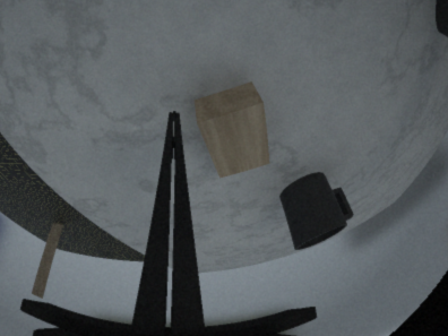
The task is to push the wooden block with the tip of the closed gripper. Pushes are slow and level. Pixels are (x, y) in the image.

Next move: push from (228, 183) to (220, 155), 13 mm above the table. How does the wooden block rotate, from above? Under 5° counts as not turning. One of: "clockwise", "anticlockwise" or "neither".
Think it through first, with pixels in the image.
In the image, it goes mostly up.
The center of mass is at (235, 134).
The push's line passes left of the center of mass.
Pushing up, left of the center of mass, turns it clockwise.
Answer: clockwise
